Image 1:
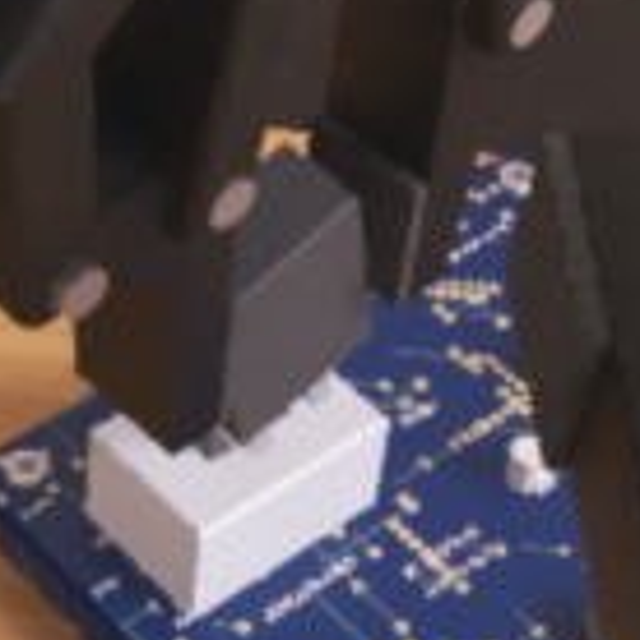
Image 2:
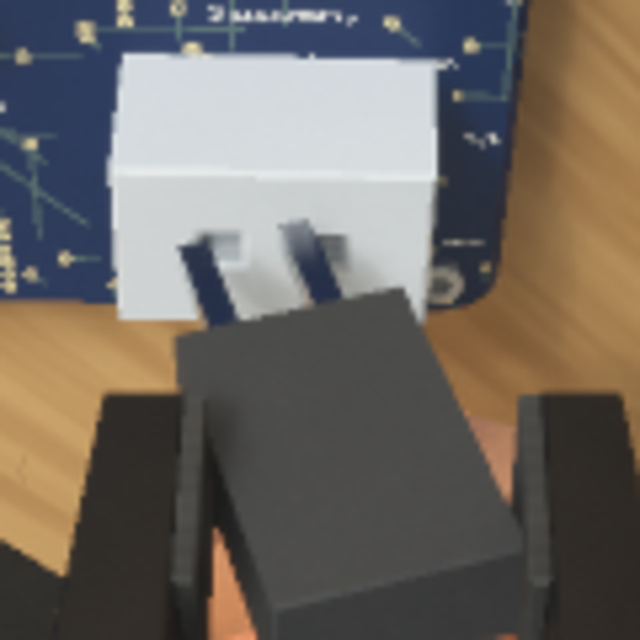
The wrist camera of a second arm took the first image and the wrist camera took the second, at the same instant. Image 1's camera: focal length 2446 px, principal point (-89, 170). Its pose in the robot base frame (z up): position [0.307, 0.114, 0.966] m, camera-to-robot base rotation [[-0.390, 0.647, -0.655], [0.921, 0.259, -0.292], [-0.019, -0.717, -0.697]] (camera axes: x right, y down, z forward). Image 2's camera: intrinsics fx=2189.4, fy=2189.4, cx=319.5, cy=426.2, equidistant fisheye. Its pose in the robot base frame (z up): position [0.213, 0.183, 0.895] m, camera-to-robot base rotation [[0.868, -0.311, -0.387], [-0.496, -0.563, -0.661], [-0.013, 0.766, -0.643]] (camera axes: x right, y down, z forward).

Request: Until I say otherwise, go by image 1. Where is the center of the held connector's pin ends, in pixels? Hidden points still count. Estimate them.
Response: (285, 419)
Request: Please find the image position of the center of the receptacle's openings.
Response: (239, 424)
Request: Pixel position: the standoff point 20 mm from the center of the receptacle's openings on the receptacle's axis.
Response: (254, 291)
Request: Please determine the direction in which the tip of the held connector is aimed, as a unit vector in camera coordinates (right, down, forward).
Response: [0.20, 0.51, 0.84]
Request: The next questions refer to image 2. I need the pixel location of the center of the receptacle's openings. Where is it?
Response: (272, 252)
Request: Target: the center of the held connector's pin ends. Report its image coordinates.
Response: (243, 243)
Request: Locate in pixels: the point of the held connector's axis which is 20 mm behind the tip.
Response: (317, 420)
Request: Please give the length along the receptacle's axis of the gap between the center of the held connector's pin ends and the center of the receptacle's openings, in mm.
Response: 3.2
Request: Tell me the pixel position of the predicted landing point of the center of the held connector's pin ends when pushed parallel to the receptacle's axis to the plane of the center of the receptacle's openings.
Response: (245, 214)
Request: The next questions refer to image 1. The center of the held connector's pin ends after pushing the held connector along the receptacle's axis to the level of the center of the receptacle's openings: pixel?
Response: (282, 439)
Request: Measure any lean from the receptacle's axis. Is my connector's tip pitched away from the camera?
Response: Yes.
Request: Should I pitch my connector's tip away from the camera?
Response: No.
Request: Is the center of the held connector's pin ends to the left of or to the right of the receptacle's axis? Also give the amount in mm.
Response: 4.5 mm right
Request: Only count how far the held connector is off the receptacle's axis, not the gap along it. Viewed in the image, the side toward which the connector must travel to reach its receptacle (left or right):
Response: Left
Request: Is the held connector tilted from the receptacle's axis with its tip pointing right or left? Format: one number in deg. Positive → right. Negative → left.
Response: 8
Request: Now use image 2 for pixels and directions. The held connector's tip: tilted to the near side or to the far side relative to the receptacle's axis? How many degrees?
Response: 6° to the far side
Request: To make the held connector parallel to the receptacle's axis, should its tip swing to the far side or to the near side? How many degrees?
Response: 6° to the near side
